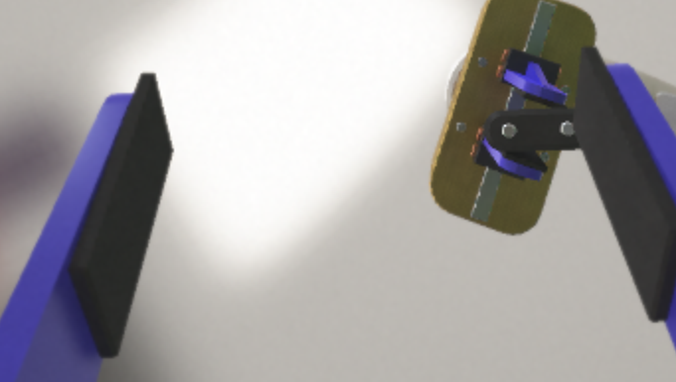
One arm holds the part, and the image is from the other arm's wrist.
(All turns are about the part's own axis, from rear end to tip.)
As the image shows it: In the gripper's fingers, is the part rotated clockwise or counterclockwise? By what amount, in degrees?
counterclockwise, 22°
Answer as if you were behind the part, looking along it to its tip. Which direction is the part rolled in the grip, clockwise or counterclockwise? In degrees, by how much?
clockwise, 22°
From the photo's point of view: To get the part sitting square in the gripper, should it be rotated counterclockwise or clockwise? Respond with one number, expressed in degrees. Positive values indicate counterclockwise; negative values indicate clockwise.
-22
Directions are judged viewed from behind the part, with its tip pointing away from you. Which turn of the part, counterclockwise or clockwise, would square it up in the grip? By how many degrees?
counterclockwise, 22°
